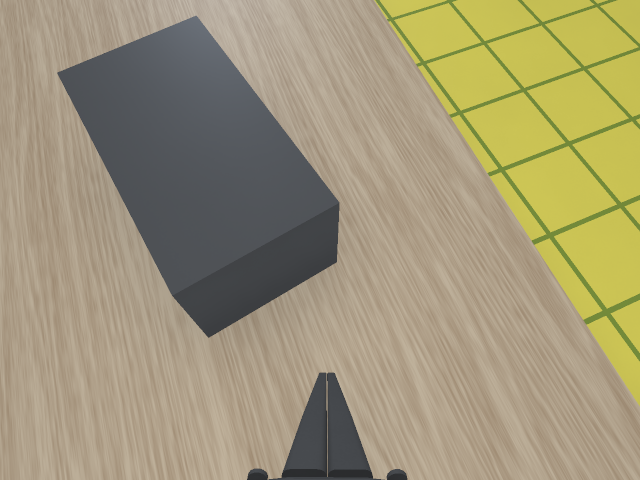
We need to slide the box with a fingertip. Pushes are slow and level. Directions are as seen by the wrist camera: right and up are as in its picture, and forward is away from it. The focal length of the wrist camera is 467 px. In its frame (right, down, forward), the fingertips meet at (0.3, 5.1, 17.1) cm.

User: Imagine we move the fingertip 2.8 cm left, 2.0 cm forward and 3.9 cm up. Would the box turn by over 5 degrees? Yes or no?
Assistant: No

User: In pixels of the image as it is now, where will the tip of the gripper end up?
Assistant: (258, 268)

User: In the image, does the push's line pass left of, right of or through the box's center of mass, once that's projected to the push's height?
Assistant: Through it

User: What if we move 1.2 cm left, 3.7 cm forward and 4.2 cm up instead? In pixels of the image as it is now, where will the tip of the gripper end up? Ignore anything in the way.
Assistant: (299, 259)
